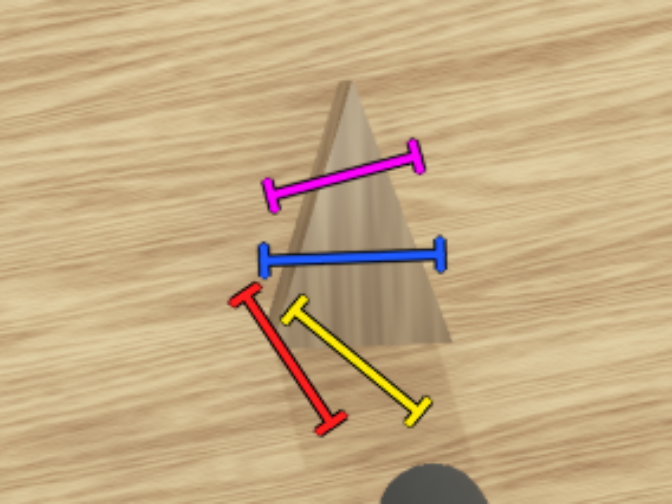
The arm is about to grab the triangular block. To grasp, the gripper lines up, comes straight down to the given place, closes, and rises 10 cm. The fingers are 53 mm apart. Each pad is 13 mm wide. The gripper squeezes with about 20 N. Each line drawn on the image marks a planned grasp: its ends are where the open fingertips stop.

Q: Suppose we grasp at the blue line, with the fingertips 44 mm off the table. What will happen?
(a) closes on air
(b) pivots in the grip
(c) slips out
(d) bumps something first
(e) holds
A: a
